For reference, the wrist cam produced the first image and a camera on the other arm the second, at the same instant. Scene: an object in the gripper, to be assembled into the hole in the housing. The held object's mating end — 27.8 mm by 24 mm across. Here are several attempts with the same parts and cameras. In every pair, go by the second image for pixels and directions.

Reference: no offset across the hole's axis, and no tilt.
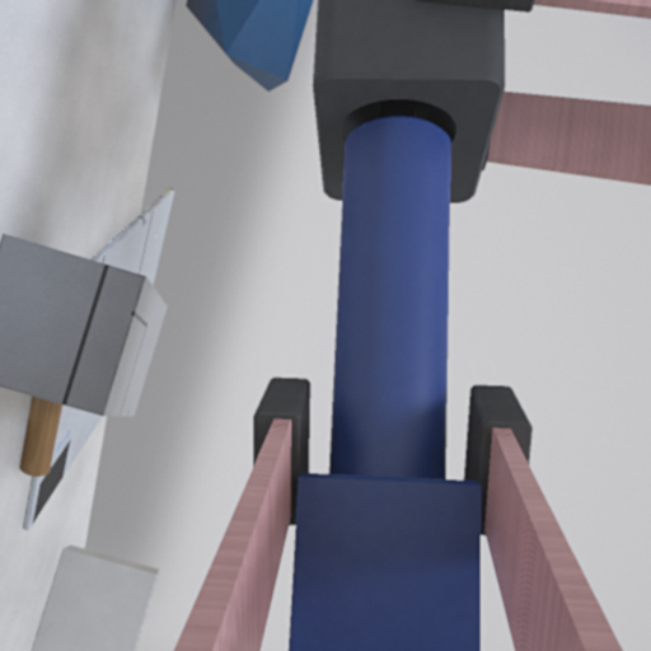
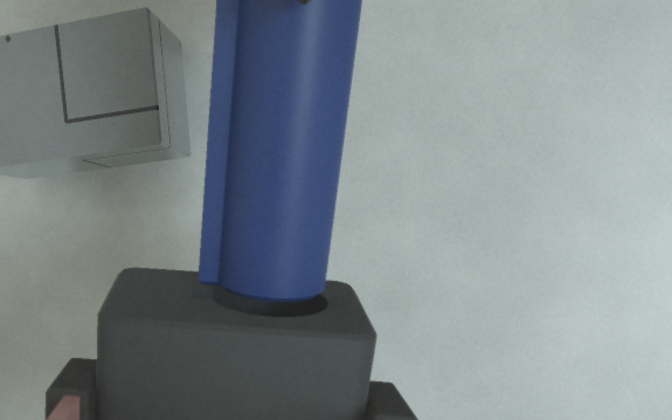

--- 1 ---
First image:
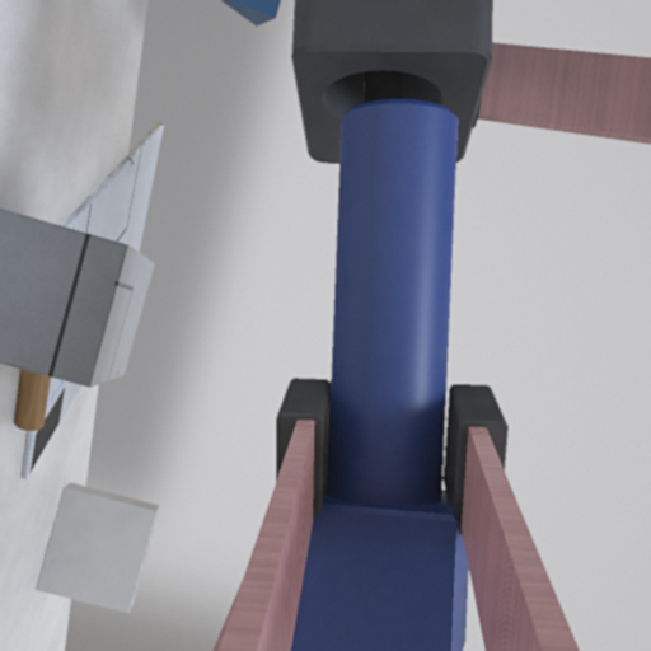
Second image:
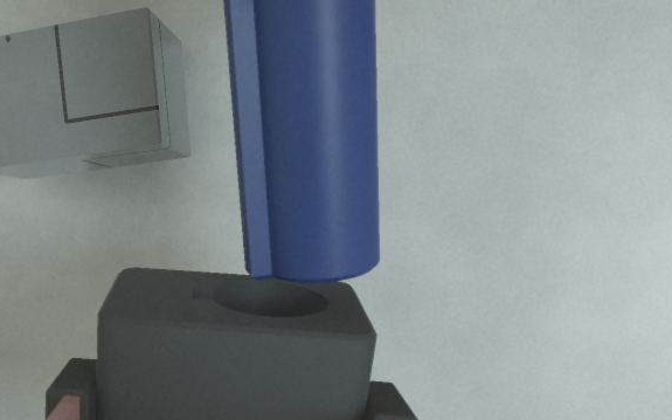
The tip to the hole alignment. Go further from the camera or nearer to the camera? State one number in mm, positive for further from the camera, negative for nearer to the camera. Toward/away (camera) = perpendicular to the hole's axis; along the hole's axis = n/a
3
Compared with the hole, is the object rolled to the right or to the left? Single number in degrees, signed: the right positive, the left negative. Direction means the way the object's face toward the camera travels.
11
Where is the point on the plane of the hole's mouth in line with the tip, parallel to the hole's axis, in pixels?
(316, 305)

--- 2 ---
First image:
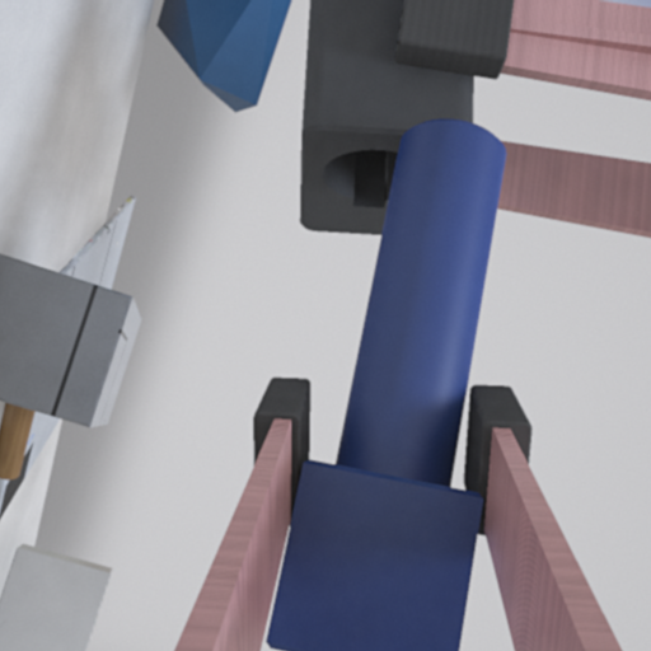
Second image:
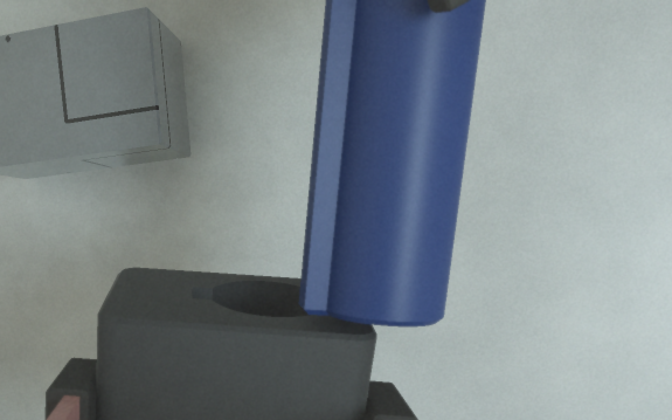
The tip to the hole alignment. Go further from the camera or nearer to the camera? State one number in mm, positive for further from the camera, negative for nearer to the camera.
13
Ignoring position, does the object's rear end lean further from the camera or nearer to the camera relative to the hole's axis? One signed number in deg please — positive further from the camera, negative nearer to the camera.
8
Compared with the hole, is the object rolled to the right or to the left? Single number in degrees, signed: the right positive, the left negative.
5
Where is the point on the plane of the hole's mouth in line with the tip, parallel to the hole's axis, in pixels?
(377, 328)
